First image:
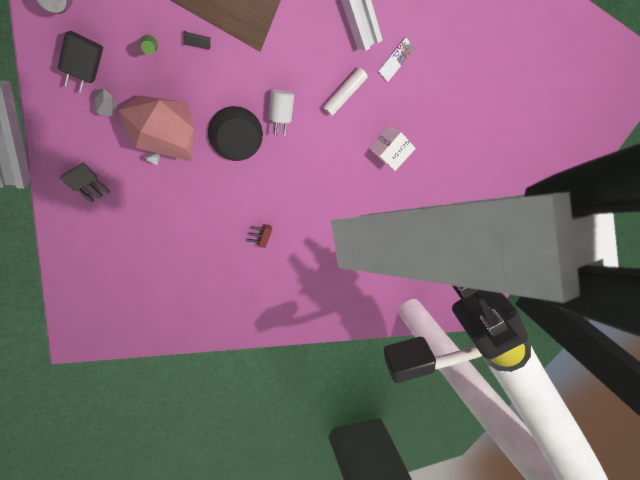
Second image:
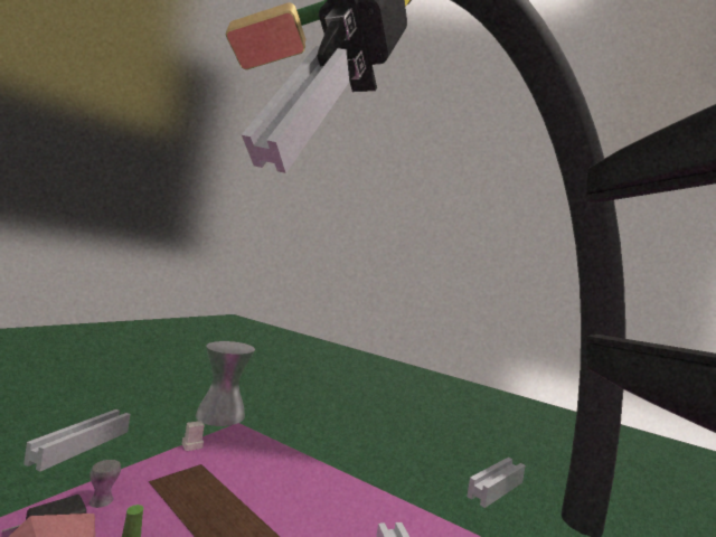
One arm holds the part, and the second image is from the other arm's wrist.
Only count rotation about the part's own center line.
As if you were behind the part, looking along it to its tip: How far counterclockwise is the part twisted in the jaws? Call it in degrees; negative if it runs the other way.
10.4

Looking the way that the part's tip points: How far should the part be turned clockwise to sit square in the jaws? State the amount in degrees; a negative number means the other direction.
10.4
